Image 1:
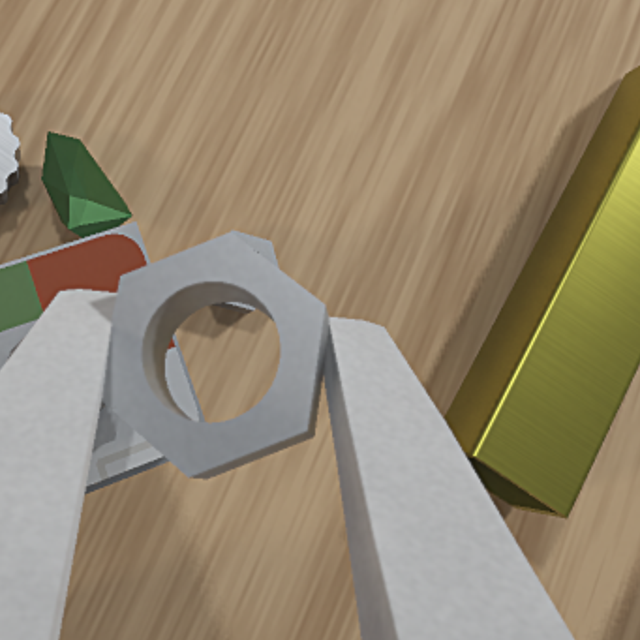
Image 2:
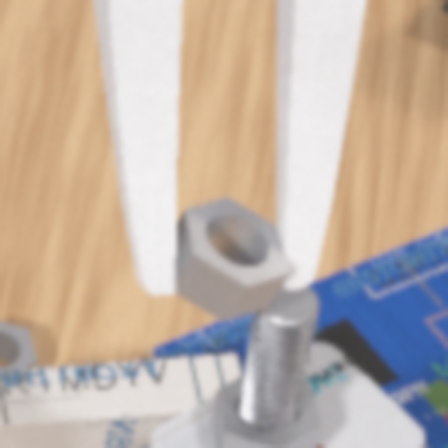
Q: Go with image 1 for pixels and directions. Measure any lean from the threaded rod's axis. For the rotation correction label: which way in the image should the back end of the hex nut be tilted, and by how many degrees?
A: Right, 19°

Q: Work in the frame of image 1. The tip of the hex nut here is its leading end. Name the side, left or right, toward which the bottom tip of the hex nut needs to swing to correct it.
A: left

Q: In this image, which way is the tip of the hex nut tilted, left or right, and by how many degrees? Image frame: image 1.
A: Right, 19 degrees

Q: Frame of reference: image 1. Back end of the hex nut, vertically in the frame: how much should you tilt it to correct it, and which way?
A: 4°, down

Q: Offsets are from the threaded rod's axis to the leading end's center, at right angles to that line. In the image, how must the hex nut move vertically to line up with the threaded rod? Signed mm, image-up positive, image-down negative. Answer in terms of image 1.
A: -1.1 mm

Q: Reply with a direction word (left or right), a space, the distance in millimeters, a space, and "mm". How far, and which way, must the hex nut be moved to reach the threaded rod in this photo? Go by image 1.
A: left 16.4 mm

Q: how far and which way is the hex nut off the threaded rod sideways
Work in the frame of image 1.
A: 16.4 mm right

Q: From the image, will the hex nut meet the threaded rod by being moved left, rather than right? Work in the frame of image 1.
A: Yes
